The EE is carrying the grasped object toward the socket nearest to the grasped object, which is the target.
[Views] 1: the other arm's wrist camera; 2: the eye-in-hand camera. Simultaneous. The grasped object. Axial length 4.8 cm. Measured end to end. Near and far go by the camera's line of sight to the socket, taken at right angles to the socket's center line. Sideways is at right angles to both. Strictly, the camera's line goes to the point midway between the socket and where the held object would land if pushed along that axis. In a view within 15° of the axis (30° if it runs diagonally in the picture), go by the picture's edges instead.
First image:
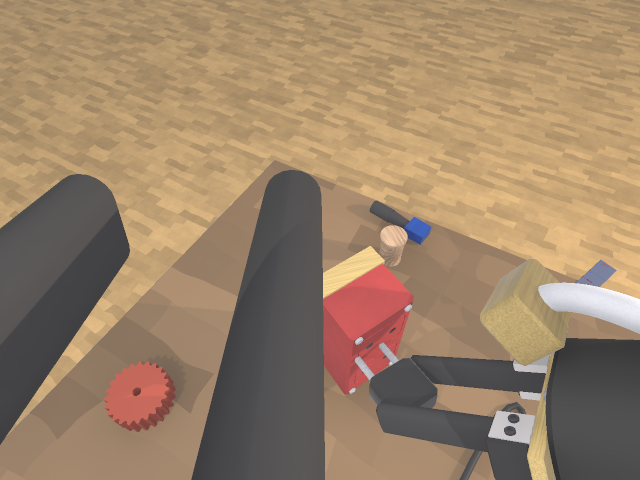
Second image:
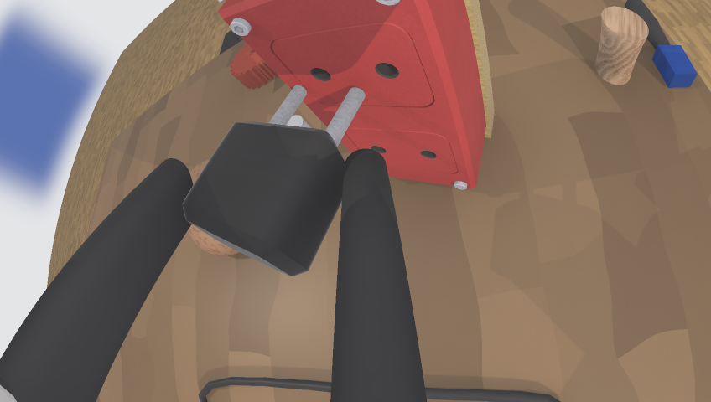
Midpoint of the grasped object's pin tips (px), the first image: [369, 351]
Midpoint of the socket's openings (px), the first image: [381, 338]
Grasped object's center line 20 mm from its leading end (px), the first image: [388, 374]
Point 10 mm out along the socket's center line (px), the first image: [391, 350]
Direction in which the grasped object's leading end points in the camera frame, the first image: [-0.52, -0.55, 0.66]
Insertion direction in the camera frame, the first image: [-0.56, -0.64, 0.52]
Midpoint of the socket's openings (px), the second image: [351, 72]
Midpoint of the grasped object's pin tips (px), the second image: [328, 90]
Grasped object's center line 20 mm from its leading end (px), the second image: [292, 146]
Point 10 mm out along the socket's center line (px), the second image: [338, 104]
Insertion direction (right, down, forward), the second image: [0.30, -0.93, 0.23]
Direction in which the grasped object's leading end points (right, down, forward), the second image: [0.40, -0.85, 0.35]
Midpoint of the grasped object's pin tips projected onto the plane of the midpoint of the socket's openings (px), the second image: [329, 87]
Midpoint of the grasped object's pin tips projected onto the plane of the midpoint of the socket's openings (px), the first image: [368, 350]
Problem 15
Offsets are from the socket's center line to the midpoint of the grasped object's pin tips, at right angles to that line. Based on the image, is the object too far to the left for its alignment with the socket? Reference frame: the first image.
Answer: Yes
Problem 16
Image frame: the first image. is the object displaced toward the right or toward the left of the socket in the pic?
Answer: toward the left
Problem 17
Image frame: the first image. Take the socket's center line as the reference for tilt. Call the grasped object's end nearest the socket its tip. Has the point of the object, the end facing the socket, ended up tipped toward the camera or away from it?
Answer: Away from it
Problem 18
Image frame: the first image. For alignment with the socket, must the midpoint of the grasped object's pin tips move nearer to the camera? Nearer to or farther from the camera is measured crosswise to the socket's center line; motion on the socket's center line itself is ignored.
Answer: Yes
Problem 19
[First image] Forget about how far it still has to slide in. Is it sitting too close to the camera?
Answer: No
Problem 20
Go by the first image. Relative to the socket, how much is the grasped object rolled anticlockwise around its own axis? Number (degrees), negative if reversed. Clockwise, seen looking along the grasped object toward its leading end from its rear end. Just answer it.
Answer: -4
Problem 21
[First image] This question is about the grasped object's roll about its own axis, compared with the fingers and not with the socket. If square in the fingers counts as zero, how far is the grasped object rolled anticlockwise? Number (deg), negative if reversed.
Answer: +18
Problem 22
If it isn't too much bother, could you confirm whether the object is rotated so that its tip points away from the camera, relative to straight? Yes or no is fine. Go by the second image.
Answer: Yes
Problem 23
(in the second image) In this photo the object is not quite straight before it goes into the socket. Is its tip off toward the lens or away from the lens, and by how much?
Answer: Away from the lens, 6°
